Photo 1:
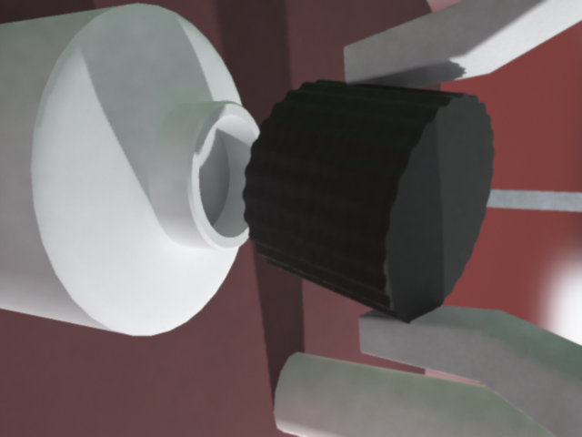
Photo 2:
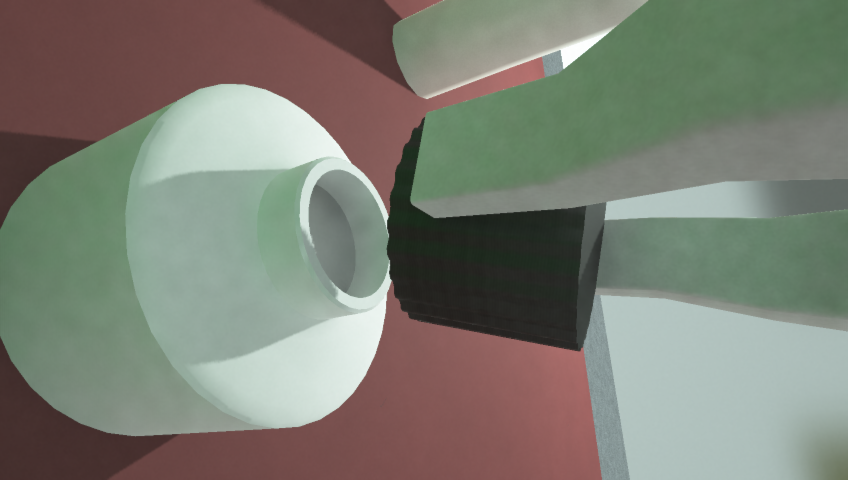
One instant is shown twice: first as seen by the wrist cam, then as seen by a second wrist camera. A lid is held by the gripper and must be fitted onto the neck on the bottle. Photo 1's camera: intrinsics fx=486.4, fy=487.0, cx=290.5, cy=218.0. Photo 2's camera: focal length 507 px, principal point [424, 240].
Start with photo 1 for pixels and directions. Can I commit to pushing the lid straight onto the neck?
No. Swing the lid's rear end 10° toward the top of the picture and 16° to the far side, pivoting on its leading end. Shift the lid 1.7 mm to the far side. Then guide it straight on.
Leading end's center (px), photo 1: [312, 178]
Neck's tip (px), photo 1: [234, 177]
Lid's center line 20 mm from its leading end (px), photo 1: [393, 199]
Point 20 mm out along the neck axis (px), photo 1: [312, 179]
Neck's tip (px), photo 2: [353, 232]
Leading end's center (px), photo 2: [434, 218]
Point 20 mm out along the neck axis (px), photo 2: [432, 211]
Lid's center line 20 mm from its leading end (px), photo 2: [534, 228]
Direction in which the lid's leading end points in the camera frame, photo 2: [-0.91, -0.11, 0.39]
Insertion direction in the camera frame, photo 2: [-0.87, 0.21, 0.45]
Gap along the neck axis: 20.7 mm
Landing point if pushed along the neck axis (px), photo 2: [352, 239]
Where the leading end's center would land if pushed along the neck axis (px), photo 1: [230, 176]
